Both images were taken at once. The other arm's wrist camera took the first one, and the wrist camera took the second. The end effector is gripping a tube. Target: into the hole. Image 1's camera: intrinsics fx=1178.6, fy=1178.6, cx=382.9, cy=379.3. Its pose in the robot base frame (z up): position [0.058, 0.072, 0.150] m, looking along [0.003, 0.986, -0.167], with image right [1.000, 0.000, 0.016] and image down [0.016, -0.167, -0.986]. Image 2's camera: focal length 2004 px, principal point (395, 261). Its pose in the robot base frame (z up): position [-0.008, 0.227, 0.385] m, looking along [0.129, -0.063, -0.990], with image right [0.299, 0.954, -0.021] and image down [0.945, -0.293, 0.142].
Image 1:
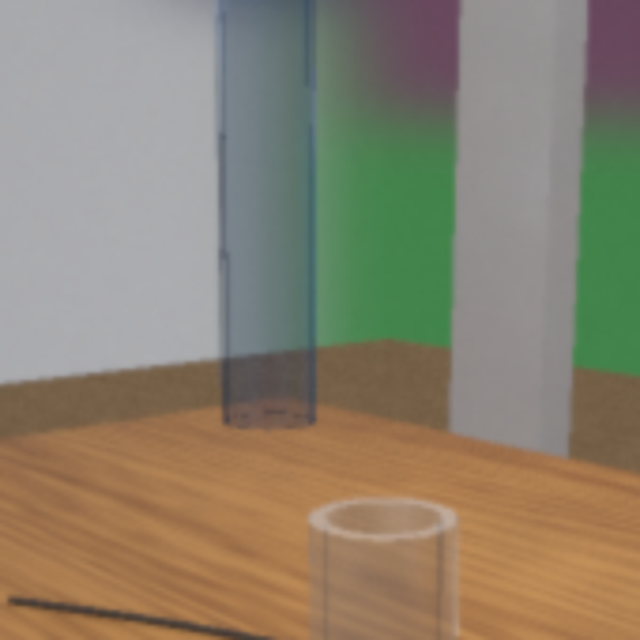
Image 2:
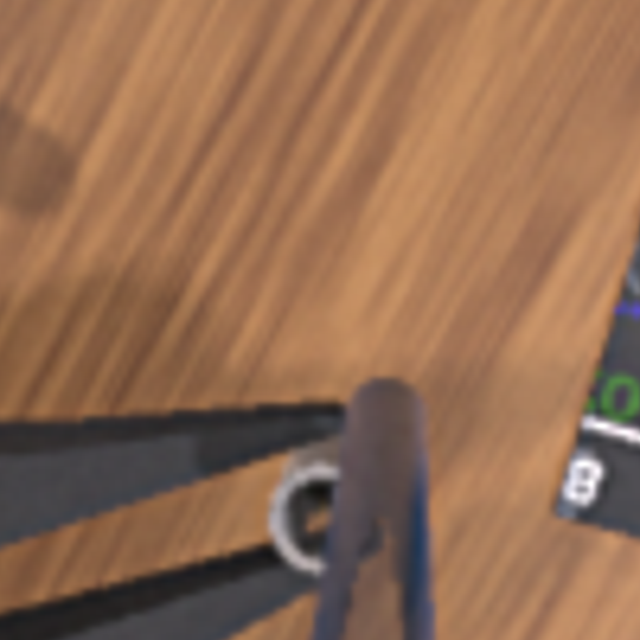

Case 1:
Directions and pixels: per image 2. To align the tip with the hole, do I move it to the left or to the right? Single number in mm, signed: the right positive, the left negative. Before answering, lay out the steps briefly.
Tip at (385, 415), hole at (324, 519)
Gap along the axis ≈ 7.5 mm
Pushed straight in, it lands at (387, 404)
Its miss has a component of 63.2 px to the right
Scale that way ≈ 7.23 px/mm
Offset = 63.2 / 7.23 = 8.7 mm
So: -8.7

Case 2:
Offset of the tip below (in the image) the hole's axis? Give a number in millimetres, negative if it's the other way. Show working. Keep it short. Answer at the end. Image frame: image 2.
Tip at (385, 415), hole at (324, 519)
Gap along the axis ≈ 7.5 mm
Pushed straight in, it lands at (387, 404)
Its miss has a component of 115.1 px toward the top of the picture
Scale that way ≈ 7.09 px/mm
Offset = 115.1 / 7.09 = 16.2 mm
So: -16.2
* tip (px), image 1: (269, 421)
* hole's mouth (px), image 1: (383, 517)
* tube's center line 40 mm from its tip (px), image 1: (265, 57)
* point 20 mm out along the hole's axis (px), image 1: (383, 324)
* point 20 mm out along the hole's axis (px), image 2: (315, 558)
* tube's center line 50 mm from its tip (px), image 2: (380, 507)
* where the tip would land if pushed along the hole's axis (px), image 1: (270, 485)
